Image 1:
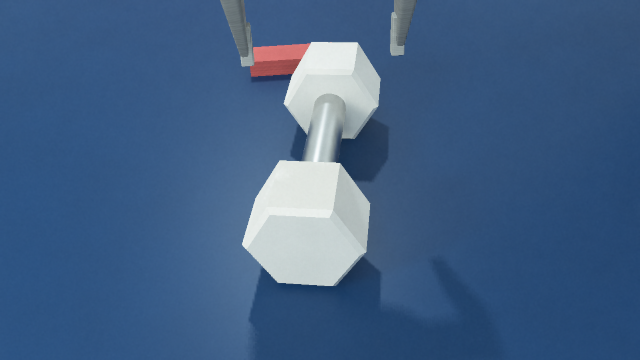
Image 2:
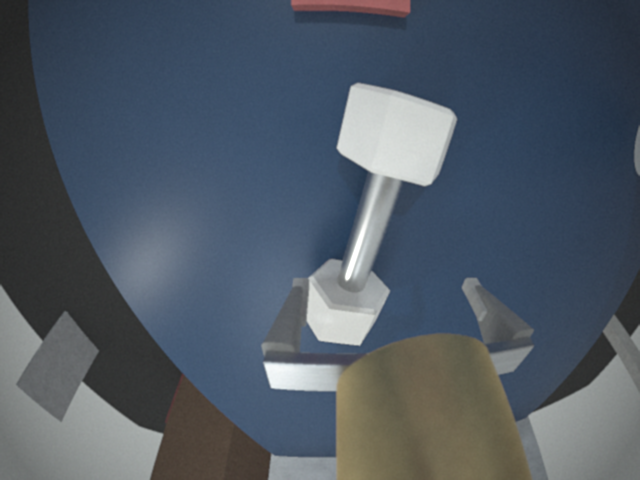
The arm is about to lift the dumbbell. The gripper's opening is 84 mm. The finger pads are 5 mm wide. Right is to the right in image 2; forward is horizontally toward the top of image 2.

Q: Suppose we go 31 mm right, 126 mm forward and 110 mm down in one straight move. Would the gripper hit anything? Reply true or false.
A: true
